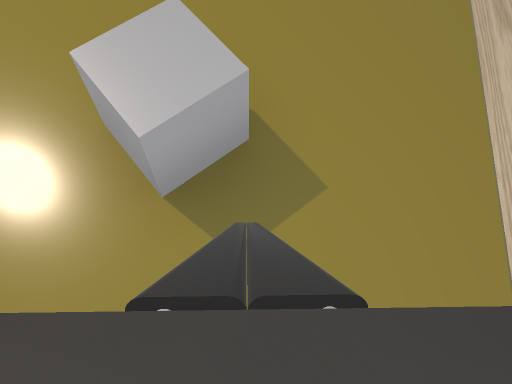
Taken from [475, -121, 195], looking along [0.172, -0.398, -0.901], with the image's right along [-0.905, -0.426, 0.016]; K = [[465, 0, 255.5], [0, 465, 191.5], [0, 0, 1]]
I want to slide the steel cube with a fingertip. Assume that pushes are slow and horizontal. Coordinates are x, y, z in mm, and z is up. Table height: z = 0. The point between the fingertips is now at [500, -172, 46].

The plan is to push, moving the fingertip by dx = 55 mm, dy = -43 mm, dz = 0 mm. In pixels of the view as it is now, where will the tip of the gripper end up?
[169, 84]

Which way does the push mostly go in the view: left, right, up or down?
up

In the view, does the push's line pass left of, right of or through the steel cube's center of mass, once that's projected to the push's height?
Through it

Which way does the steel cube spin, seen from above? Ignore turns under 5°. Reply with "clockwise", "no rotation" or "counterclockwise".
no rotation

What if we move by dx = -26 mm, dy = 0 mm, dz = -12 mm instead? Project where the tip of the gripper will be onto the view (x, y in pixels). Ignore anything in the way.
[312, 272]

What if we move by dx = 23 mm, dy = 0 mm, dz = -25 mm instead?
[193, 229]

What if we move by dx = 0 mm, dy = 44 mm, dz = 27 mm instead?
[170, 340]

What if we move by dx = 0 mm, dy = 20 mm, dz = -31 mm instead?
[225, 303]

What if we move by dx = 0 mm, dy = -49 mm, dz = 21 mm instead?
[308, 88]
